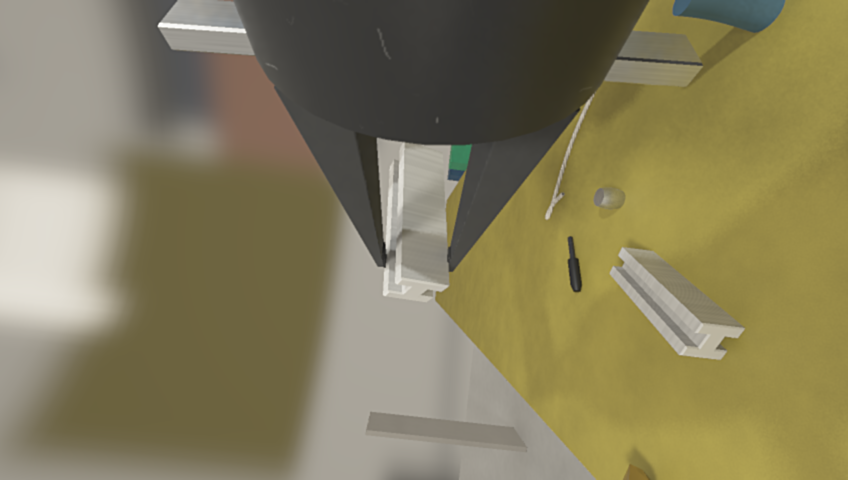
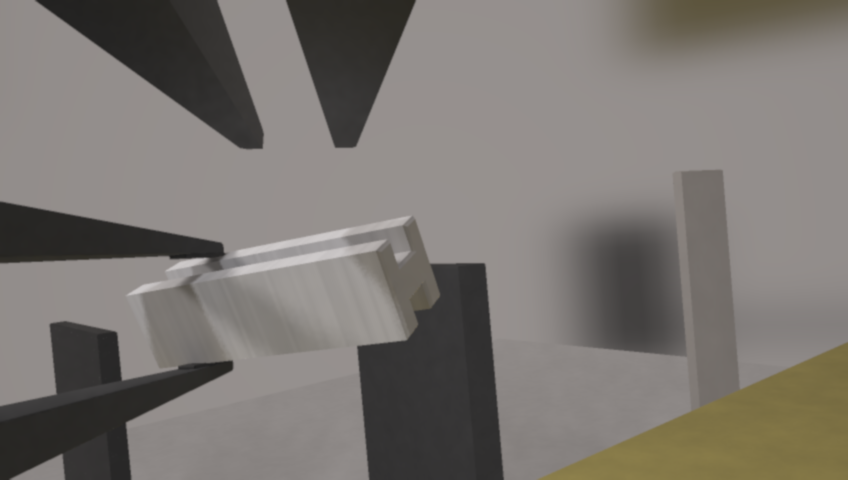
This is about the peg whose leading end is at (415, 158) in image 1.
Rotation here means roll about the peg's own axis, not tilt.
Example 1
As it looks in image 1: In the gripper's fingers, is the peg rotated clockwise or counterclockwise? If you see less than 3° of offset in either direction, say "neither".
clockwise
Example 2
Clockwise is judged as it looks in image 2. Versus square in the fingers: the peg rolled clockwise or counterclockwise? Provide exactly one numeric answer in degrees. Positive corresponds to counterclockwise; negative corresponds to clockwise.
21.9
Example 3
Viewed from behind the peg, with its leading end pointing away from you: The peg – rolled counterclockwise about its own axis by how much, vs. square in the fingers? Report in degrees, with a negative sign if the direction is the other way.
-21.9
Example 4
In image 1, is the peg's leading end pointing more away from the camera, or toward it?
away
